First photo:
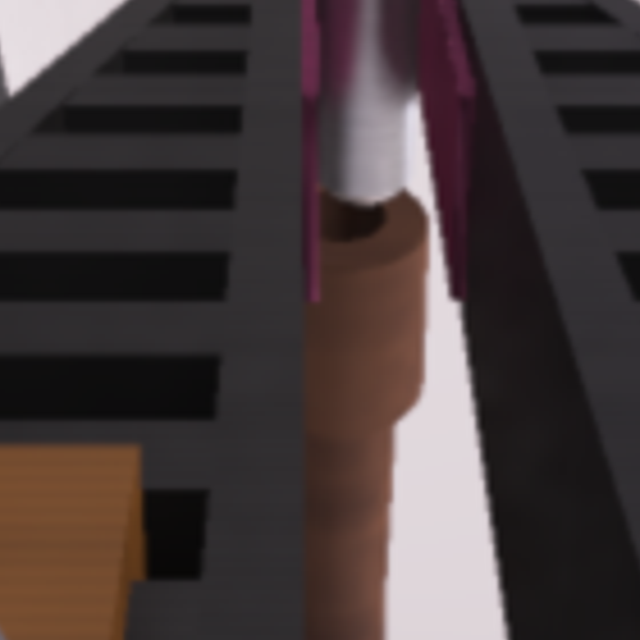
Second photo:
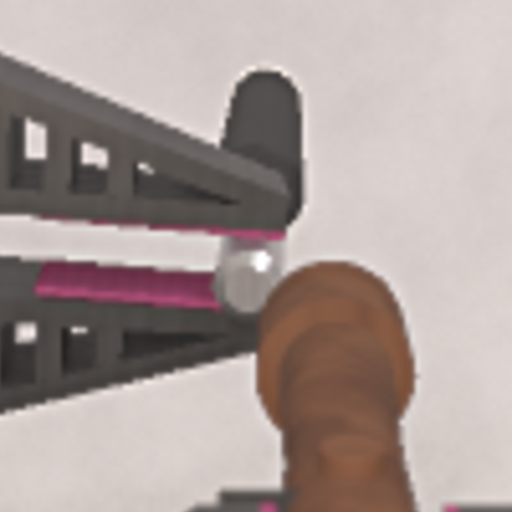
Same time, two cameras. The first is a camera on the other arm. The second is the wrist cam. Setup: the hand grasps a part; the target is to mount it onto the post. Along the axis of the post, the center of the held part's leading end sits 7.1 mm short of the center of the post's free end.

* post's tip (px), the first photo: [362, 184]
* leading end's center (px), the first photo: [338, 214]
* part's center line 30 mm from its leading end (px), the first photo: [333, 550]
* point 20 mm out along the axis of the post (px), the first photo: [357, 439]
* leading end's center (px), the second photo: [331, 330]
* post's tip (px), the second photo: [248, 289]
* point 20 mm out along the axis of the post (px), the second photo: [242, 350]
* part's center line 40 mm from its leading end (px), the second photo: [347, 498]
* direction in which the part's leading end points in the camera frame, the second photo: [-0.01, -0.35, 0.94]
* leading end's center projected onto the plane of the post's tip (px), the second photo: [329, 310]
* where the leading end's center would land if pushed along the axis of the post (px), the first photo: [340, 126]
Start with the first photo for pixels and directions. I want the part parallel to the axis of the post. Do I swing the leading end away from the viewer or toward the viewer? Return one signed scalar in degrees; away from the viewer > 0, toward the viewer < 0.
0.0
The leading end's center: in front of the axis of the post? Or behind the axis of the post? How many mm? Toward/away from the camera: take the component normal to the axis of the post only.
behind, 7.8 mm
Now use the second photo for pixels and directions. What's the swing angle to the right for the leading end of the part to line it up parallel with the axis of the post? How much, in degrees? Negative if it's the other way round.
0.0
